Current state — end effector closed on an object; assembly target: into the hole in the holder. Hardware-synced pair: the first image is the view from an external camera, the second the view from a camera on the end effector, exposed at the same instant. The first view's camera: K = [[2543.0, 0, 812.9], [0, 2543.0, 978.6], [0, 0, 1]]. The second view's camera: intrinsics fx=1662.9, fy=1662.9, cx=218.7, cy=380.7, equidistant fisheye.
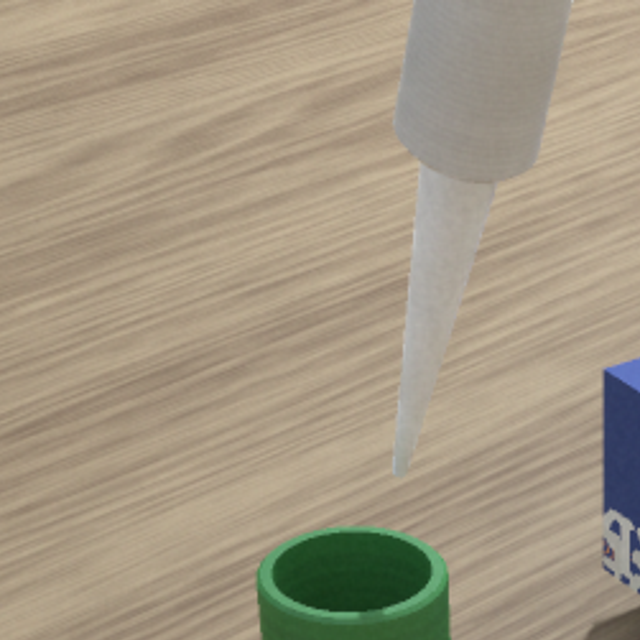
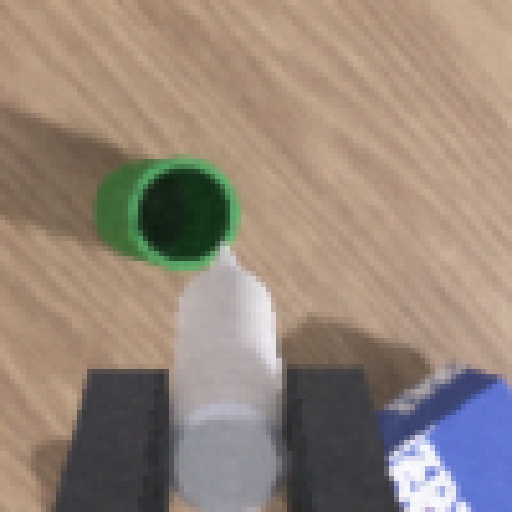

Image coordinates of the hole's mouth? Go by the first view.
[352, 570]
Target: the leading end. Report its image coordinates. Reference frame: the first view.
[399, 472]
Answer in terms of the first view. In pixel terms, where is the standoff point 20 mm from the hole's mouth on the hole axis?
[338, 366]
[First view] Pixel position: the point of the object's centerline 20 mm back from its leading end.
[435, 291]
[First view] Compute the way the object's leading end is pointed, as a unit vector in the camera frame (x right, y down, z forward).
[-0.27, 0.62, 0.74]
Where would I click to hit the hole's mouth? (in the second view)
[184, 214]
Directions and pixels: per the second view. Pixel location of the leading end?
[224, 246]
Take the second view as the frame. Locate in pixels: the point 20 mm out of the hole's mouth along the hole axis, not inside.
[212, 217]
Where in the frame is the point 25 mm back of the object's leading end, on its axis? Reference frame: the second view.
[224, 291]
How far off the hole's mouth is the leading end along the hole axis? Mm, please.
7.5 mm
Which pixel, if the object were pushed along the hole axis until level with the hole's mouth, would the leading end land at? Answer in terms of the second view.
[213, 244]
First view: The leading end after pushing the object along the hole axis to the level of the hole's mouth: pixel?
[403, 545]
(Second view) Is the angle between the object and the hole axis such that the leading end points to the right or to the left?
Right
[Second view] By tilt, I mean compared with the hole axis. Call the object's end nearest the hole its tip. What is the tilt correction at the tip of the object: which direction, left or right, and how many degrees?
Left, 12°
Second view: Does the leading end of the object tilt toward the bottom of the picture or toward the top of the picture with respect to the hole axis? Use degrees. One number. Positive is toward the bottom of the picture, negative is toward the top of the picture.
-11
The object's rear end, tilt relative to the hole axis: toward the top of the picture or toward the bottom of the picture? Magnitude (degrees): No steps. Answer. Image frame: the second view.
11° down
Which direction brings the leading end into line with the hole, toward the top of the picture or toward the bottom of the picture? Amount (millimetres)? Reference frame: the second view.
4.6 mm up
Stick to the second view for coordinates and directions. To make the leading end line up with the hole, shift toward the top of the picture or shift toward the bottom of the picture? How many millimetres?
4.6 mm up
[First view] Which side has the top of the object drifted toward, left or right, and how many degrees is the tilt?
Right, 11°
